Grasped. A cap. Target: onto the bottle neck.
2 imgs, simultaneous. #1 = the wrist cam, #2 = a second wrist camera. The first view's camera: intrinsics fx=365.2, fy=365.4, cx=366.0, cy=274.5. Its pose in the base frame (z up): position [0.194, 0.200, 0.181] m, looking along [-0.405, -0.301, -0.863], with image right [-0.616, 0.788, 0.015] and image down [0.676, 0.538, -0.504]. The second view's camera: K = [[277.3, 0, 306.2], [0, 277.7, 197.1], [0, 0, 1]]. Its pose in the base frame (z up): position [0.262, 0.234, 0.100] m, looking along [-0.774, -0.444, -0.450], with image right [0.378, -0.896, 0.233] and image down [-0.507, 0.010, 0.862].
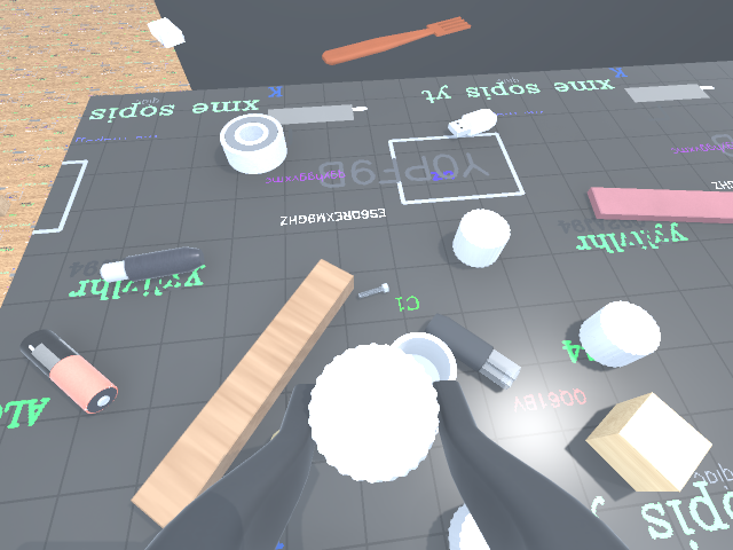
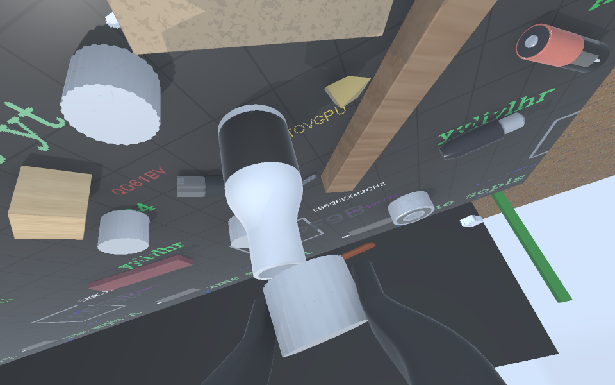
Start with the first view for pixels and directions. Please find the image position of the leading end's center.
x=380, y=419
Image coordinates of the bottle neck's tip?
x=420, y=365
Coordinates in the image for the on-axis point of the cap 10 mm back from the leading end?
x=377, y=413
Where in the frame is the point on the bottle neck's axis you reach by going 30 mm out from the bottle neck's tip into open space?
x=439, y=327
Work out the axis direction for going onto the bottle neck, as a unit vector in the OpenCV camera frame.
[-0.01, 0.50, 0.86]
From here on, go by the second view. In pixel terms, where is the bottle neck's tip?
x=280, y=271
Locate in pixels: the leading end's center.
x=304, y=275
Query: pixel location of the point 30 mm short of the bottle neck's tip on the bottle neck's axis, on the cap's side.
x=297, y=356
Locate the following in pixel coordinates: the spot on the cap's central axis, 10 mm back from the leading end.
x=315, y=305
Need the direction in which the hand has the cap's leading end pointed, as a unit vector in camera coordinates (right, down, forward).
[-0.36, -0.80, 0.48]
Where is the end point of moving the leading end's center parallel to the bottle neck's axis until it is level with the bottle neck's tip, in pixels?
x=299, y=253
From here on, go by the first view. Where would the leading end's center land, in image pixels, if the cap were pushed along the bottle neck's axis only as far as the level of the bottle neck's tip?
x=379, y=424
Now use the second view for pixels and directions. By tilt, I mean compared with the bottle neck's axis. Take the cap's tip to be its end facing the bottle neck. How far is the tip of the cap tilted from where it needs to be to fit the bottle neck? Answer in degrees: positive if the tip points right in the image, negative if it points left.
-7.4°
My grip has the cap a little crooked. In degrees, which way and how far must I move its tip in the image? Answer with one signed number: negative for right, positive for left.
-7.4°
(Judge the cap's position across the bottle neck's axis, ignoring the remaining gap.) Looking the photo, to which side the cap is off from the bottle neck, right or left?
Right
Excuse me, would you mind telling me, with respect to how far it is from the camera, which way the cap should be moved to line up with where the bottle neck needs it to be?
Farther from the camera
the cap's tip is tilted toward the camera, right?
no
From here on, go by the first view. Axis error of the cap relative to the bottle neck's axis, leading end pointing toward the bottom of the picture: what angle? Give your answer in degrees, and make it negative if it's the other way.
-1.3
